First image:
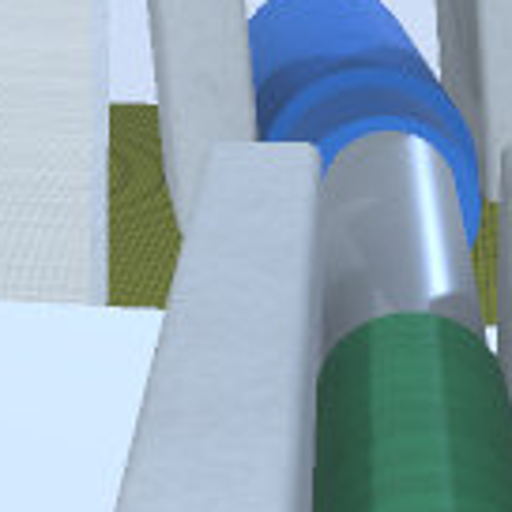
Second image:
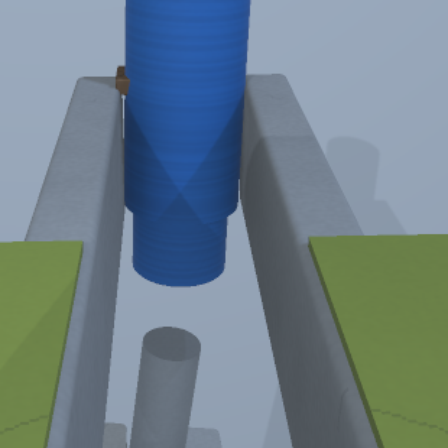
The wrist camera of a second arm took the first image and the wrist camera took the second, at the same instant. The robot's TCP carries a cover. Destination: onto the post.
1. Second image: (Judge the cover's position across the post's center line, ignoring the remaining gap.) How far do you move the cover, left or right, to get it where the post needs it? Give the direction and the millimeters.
1 mm right
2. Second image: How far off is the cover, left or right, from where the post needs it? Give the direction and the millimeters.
1 mm left
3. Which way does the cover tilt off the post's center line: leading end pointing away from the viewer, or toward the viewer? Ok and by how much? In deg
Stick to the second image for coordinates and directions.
toward, 1 degree
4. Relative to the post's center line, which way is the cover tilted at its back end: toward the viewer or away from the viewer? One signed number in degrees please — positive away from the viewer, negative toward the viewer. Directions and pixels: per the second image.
1
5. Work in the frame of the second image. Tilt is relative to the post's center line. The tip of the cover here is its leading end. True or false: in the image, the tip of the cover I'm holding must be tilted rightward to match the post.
False
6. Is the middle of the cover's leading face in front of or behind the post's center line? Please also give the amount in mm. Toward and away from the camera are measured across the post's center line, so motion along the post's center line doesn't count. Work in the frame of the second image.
behind, 5 mm
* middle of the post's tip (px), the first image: (388, 196)
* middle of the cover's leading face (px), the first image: (385, 212)
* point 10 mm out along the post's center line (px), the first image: (384, 158)
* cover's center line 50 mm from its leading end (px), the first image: (327, 81)
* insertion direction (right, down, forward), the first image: [0.02, 0.35, -0.94]
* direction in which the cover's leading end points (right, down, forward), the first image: [0.11, 0.32, -0.94]
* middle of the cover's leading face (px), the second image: (178, 264)
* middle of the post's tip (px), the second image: (172, 343)
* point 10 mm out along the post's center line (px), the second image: (179, 292)
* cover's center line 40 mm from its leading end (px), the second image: (186, 29)
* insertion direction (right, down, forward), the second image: [-0.12, 0.91, 0.40]
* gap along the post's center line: 12 mm
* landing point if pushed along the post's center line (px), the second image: (170, 326)
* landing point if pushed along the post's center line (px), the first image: (389, 261)
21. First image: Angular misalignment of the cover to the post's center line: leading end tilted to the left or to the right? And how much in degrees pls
right, 5 degrees
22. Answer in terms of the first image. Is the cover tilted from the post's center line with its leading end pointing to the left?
no
